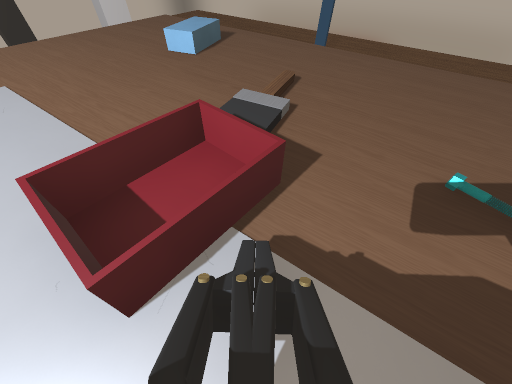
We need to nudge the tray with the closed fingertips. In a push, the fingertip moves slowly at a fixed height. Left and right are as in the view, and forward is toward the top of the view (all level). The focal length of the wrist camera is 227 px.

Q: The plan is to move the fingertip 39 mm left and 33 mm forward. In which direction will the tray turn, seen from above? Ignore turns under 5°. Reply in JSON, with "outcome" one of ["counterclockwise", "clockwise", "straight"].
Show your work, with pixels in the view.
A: The push goes from (255, 255) to (198, 210).
In the view, it goes mostly left.
The center of mass is at (175, 187).
The push's line passes through the center of mass.
Pushing left, through the center of mass, slides it with almost no turn.
Answer: {"outcome": "straight"}
